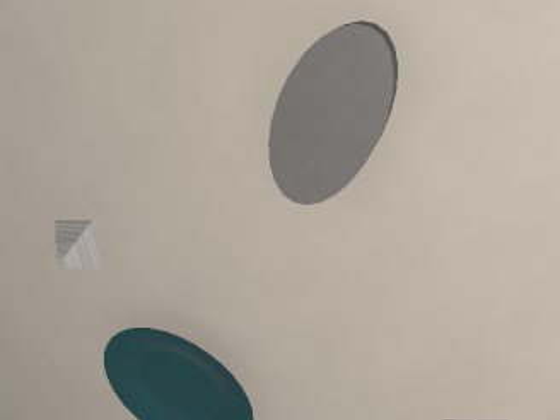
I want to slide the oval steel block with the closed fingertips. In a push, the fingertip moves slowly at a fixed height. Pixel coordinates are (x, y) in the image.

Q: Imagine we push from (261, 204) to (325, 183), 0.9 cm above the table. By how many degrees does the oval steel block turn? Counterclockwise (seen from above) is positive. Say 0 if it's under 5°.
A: 22
